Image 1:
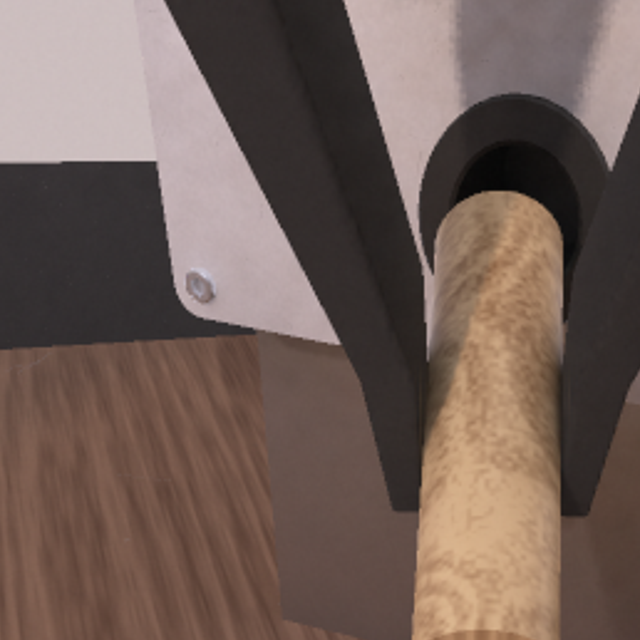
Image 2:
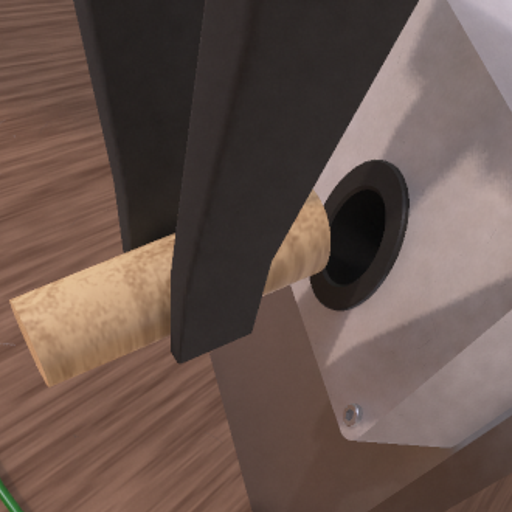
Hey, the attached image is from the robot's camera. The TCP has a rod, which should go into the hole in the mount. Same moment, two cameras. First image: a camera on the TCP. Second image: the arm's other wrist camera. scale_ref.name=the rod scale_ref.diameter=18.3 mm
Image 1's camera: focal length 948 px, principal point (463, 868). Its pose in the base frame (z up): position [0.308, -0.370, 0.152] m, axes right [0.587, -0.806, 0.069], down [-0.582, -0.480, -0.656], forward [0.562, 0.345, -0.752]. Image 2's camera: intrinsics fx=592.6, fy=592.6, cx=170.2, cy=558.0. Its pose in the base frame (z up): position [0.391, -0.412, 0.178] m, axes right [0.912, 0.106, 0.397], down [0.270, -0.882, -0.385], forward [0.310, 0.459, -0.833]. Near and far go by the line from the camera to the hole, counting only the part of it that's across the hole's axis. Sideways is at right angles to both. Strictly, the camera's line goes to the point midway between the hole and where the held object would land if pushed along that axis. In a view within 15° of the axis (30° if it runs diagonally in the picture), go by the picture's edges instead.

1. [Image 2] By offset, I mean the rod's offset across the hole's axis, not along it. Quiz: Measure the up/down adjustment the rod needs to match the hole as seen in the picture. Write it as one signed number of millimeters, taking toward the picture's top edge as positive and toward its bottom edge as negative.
+0.7 mm
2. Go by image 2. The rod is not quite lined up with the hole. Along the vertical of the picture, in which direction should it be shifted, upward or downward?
Upward
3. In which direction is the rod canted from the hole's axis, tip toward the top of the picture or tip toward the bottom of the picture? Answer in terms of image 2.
up
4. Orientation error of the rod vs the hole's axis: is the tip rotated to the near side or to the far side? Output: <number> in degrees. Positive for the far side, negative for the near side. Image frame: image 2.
-1
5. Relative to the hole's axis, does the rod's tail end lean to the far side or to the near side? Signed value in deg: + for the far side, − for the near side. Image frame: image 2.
1
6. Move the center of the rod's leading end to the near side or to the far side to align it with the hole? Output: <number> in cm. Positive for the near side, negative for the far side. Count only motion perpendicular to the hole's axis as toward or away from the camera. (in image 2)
-0.11
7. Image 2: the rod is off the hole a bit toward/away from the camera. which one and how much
toward, 1.1 mm
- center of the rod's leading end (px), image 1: (498, 252)
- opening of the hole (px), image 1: (514, 225)
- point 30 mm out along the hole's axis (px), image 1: (455, 287)
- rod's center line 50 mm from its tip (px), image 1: (488, 554)
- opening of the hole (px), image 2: (350, 237)
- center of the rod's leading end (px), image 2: (306, 229)
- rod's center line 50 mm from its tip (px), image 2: (101, 315)
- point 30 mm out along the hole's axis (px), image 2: (241, 208)
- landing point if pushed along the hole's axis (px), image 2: (352, 242)
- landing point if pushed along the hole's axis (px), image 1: (522, 227)
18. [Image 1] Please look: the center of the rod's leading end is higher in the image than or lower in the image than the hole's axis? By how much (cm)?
lower, 0.01 cm
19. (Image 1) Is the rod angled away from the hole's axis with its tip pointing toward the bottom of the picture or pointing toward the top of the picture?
up
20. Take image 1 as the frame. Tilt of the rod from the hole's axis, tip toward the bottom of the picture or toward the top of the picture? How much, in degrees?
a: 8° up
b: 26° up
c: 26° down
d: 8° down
b
